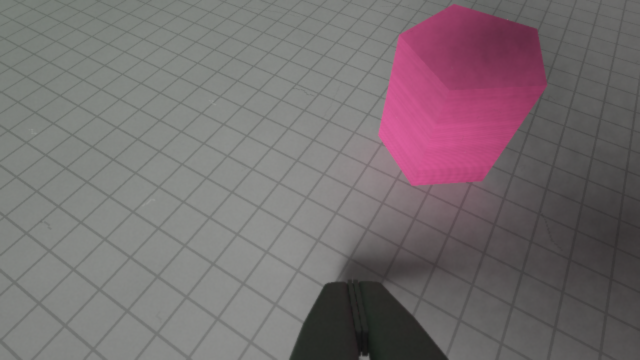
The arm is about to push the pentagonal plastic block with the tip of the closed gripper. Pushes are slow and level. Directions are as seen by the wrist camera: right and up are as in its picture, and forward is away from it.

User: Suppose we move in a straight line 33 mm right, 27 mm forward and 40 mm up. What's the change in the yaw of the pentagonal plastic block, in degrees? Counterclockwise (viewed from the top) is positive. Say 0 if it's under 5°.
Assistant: 0
